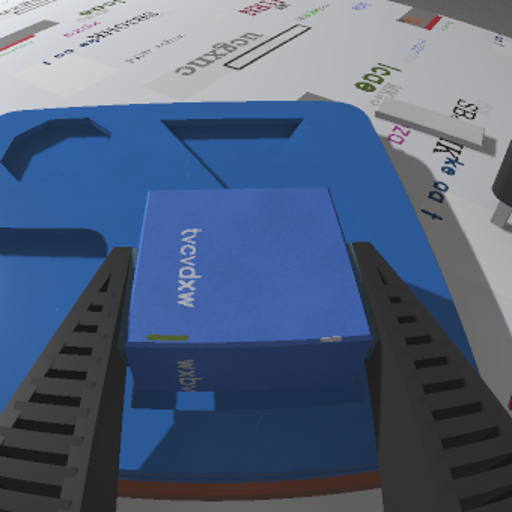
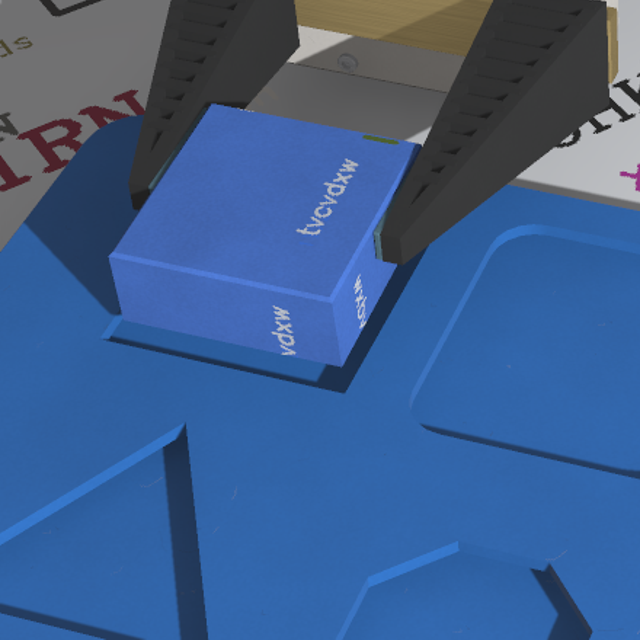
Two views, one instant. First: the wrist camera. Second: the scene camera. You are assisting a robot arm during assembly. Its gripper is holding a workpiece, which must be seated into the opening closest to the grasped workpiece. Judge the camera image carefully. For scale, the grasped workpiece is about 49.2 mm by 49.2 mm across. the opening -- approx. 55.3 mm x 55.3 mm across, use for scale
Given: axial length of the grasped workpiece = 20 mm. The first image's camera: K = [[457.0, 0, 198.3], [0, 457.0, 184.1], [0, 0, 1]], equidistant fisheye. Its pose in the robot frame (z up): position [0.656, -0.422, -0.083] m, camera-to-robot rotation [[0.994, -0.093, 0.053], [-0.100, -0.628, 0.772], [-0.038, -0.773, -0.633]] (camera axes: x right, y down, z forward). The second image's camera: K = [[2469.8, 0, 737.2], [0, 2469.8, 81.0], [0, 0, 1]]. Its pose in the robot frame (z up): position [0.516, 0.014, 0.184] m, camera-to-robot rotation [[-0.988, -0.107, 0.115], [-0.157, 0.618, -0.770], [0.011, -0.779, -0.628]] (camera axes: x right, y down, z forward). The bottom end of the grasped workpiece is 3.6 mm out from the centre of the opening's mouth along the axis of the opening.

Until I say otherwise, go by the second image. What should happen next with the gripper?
It's lined up and straight, so push it straight in.

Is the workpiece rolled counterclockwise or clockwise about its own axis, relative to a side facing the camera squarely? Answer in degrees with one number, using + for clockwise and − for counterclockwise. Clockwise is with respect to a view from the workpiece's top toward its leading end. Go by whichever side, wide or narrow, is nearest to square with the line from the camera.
30

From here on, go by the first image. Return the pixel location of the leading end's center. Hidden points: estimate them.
[241, 307]

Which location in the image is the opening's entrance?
[245, 313]

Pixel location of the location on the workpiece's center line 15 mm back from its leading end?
[244, 268]

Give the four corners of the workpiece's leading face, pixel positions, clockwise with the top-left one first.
[157, 244], [317, 241], [348, 382], [141, 388]

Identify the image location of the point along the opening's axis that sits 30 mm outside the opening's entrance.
[250, 234]

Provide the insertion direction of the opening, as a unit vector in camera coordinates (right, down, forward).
[0.04, 0.77, 0.63]

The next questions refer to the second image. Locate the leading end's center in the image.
[280, 264]

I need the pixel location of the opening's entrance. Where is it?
[276, 277]

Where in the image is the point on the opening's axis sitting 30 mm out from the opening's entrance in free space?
[260, 172]

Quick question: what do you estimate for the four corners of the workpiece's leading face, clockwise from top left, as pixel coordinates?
[224, 171], [424, 211], [340, 366], [129, 320]

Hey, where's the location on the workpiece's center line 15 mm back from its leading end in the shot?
[271, 214]

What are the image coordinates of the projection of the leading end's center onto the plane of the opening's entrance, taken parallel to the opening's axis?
[281, 277]

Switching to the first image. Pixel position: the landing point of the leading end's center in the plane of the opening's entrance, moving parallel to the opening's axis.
[241, 315]
